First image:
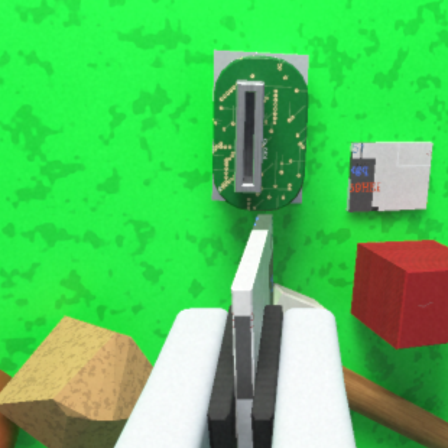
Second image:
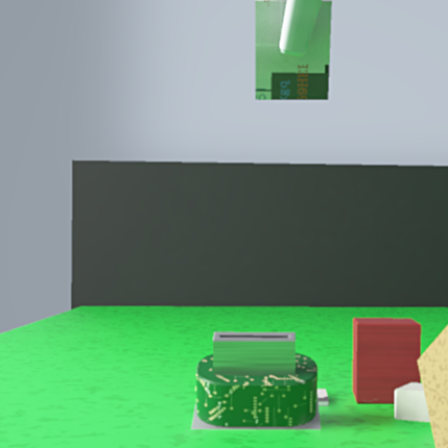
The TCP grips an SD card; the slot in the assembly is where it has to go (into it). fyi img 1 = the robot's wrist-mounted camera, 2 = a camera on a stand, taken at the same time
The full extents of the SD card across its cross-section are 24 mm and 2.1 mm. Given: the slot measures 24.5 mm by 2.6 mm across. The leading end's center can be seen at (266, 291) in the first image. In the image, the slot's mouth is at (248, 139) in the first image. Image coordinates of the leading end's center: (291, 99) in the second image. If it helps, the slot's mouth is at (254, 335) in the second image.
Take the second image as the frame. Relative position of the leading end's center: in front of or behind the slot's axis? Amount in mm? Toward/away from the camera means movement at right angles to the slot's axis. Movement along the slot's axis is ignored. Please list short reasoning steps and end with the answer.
Leading end at (291, 99), slot at (254, 335)
Gap along the axis ≈ 84.0 mm
Pushed straight in, it lands at (288, 332)
Its miss has a component of 3.5 px away from the viewer
Scale that way ≈ 1.15 px/mm
Offset = 3.5 / 1.15 = 3.0 mm
=> behind, 3.0 mm
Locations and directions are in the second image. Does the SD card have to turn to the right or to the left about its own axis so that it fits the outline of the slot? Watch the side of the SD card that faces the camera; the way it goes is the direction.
left
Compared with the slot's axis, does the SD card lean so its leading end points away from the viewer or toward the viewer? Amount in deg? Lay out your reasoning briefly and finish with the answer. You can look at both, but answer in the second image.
If it were straight, the SD card would be seen about 81° from end-on
It's seen about 75° from end-on
Its back end leans 81 - 75 = 6° toward the viewer, so its leading end points away from the viewer
=> away, 6°
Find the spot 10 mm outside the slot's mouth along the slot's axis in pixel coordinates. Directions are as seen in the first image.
(248, 144)
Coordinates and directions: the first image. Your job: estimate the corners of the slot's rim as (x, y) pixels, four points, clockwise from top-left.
(245, 92), (255, 92), (252, 184), (242, 184)
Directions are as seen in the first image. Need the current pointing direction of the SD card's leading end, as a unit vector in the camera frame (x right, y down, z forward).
[0.00, -0.26, 0.97]
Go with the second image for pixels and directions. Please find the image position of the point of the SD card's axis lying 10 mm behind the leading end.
(292, 69)
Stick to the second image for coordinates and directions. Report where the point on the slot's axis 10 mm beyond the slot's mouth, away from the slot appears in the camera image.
(254, 310)
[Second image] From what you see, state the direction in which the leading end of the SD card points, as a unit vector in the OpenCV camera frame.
[-0.02, 0.91, 0.41]
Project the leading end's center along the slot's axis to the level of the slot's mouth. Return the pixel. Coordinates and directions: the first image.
(259, 184)
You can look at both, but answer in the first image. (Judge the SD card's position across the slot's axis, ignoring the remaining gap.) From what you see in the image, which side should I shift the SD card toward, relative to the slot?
The left
